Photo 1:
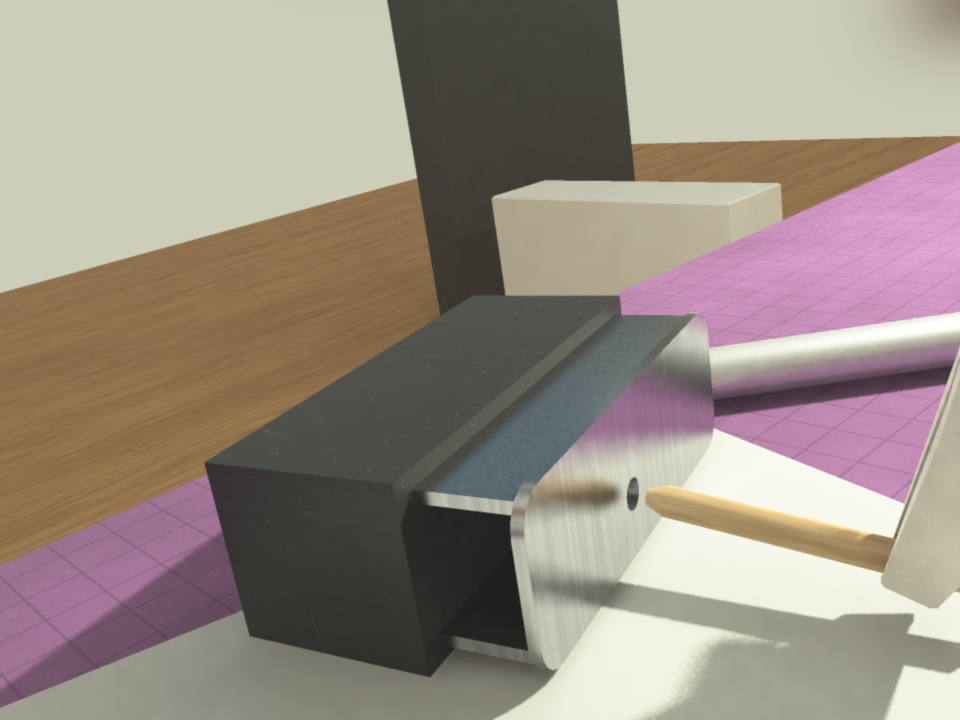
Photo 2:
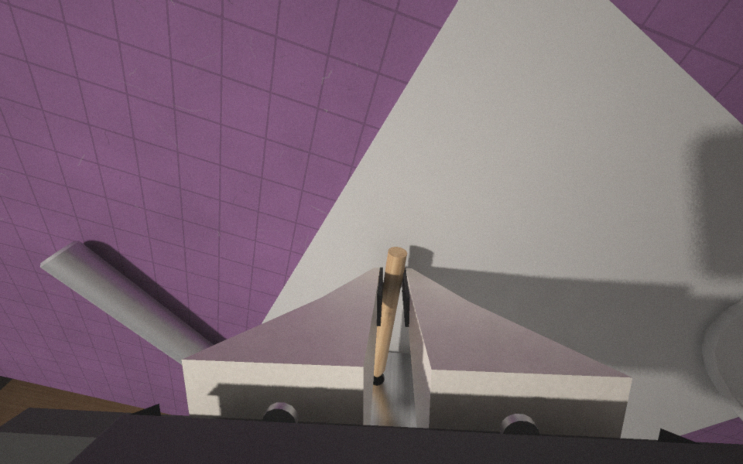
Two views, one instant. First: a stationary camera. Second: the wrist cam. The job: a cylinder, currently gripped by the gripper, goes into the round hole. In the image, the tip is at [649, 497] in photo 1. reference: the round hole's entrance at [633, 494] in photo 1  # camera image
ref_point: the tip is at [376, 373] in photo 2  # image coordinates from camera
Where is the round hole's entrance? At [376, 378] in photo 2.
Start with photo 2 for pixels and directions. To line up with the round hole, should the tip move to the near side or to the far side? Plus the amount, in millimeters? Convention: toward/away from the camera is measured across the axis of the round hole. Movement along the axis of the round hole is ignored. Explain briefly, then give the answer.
Photo 2: tip at [376, 373], round hole at [376, 378]
Photo 1: tip at [649, 497], round hole at [633, 494]
Let g be the gap along the axis, d the offset away from photo 2's camera, and s the offset to the right in photo 2
s ≈ 0.1 mm
In photo 2 it looks 2.2 mm out along the axis: 0.5 g + 0.86 d = 2.2
In photo 1 it looks 3.7 mm out along the axis: 0.94 g + 0.2 d - 0.29 s = 3.7
Solving: g = 3.9 mm, d = 0.3 mm
Answer: Near side, 0.3 mm
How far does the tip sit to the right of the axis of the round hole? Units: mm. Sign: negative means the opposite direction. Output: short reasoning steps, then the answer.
Tip at [376, 373], round hole at [376, 378]
Gap along the axis ≈ 3.9 mm
Pushed straight in, it lands at [377, 377]
Its miss has a component of 0.2 px right
Scale that way ≈ 1.96 px/mm
Offset = 0.2 / 1.96 = 0.1 mm
Answer: 0.1
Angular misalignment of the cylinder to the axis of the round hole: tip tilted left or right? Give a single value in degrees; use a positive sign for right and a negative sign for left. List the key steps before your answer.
Tip at [376, 373]
50 mm back along its center line: [389, 298]
If it were straight, that would be at [375, 304]
The difference has a component of 14.6 px right
At about 2.4 px/mm, that's 14.6 / 2.4 = 6.1 mm
Its tail end leans asin(6.1 / 50) = 7° that way, so its tip points left
Answer: -7
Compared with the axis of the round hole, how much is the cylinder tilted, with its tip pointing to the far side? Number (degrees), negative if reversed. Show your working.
Tip at [376, 373]
50 mm back along its center line: [389, 298]
If it were straight, that would be at [375, 304]
The difference has a component of 6.2 px to the far side
At about 1.81 px/mm, that's 6.2 / 1.81 = 3.4 mm
Its tail end leans asin(3.4 / 50) = 4° that way, so its tip points to the near side
Answer: -4
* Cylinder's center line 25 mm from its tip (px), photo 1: [754, 522]
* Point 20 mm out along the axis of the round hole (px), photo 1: [717, 503]
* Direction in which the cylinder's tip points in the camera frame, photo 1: [-0.82, -0.14, 0.56]
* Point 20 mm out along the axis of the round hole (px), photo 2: [376, 354]
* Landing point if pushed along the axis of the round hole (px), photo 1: [633, 495]
